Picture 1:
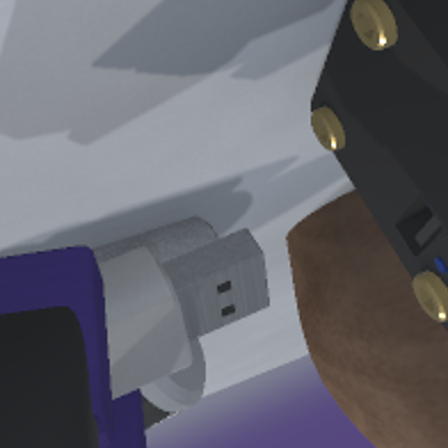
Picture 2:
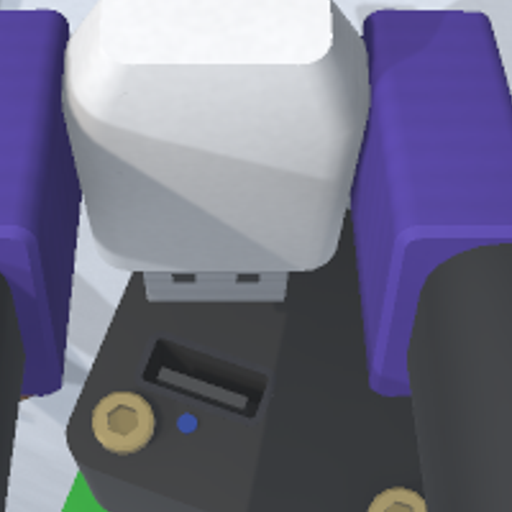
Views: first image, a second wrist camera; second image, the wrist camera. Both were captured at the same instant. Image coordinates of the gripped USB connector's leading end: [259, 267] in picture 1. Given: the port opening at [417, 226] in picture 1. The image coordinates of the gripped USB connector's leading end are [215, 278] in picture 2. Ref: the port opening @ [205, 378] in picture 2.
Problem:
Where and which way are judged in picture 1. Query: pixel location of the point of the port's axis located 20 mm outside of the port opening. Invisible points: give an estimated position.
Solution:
[274, 289]
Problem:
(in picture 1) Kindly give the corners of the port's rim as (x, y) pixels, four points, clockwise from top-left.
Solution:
[419, 192], [443, 228], [416, 258], [394, 224]
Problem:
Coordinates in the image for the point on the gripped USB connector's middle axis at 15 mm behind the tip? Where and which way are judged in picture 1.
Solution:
[150, 314]
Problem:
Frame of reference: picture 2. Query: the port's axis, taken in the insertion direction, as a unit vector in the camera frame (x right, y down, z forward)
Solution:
[0.00, 0.45, 0.90]
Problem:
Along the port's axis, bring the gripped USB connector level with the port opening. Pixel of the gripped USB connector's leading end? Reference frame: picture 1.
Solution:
[403, 204]
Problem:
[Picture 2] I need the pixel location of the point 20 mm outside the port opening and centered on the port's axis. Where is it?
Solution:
[203, 311]
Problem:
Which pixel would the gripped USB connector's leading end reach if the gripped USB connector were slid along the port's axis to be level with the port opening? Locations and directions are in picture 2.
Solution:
[215, 350]
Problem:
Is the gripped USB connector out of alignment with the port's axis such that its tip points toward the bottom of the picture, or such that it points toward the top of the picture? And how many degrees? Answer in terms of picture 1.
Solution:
0°
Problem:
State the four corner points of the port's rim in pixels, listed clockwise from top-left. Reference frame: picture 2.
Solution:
[158, 337], [270, 376], [253, 419], [140, 379]
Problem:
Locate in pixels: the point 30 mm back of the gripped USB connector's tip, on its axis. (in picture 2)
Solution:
[215, 105]
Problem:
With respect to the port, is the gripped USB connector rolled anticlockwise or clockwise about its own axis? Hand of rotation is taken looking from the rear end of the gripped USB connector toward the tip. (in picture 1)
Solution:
Anticlockwise
